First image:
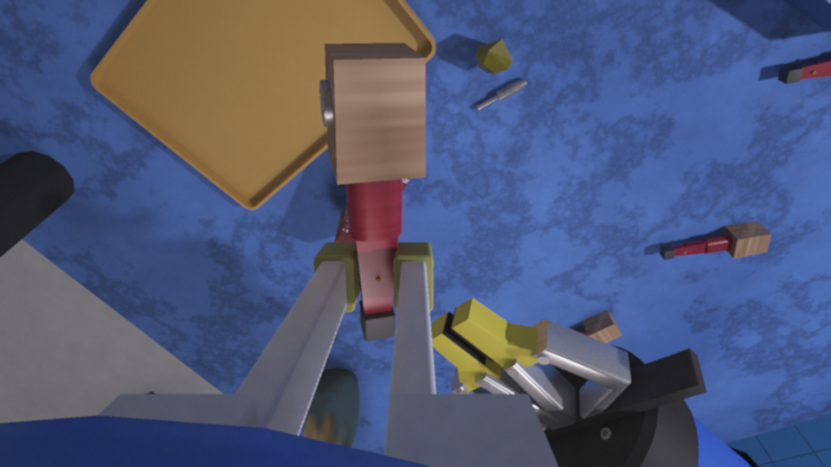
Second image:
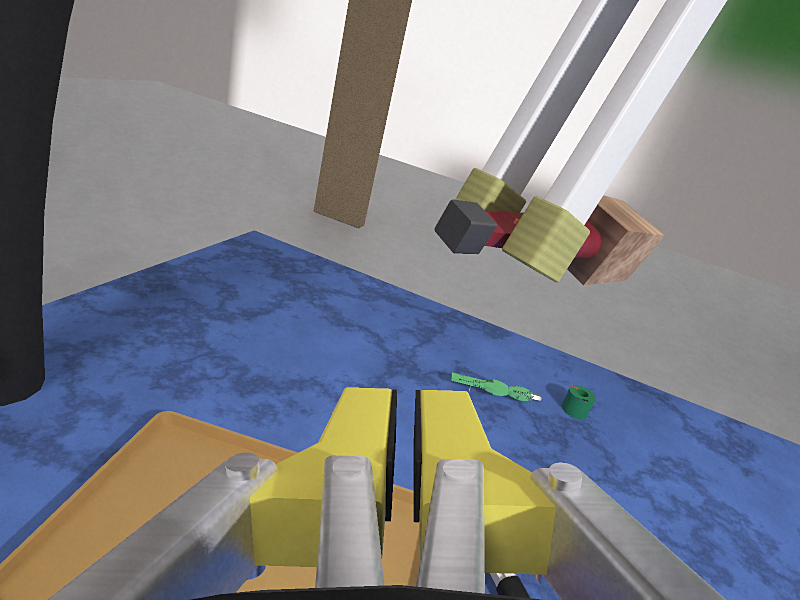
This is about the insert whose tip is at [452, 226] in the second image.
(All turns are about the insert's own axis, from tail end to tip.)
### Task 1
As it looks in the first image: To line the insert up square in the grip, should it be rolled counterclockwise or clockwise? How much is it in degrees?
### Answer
14.7° clockwise

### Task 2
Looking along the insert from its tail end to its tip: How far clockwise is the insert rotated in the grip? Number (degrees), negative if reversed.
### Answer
-14.7

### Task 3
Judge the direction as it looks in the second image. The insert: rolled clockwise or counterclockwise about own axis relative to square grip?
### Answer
Clockwise

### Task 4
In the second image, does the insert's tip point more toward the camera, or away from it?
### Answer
Toward

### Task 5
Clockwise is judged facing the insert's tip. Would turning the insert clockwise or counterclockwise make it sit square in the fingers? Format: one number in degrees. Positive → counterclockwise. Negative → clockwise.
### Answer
14.7
